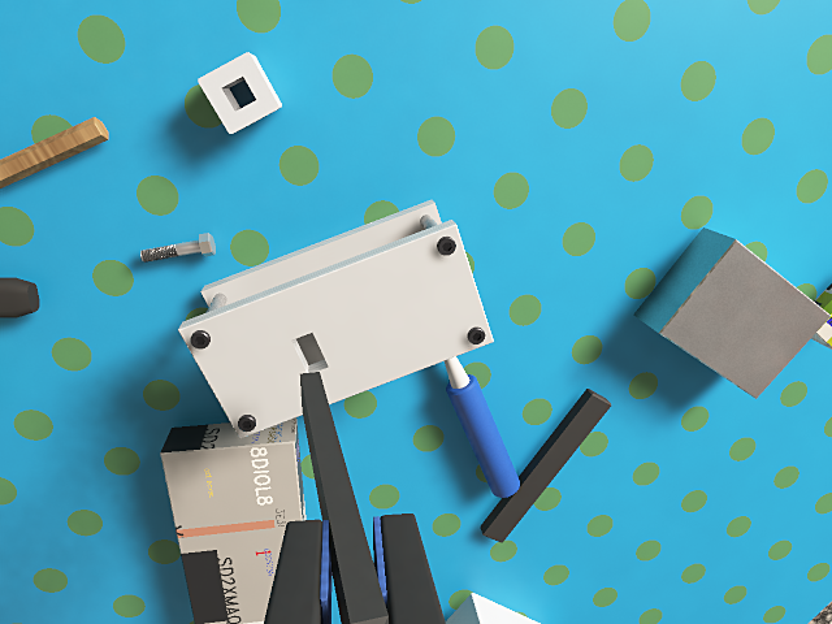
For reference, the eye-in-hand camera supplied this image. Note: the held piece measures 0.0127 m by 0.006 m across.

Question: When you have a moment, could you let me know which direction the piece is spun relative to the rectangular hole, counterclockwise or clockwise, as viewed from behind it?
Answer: Clockwise
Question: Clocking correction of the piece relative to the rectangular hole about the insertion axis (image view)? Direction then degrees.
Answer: CCW 20 deg
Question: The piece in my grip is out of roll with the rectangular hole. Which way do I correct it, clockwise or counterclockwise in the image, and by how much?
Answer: Counterclockwise, by 20°.
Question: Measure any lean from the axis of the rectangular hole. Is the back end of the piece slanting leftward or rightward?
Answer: It slants rightward.
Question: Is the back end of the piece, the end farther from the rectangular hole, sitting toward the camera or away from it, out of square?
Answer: Toward the camera
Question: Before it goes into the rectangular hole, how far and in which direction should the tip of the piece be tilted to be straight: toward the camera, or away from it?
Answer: 3° toward the camera
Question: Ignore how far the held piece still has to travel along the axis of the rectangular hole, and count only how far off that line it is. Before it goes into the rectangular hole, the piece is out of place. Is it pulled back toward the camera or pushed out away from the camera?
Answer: Pushed out
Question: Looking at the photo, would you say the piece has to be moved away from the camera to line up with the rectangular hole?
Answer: No
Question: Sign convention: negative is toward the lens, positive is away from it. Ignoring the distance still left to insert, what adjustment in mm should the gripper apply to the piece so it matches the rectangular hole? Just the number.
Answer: -1.1
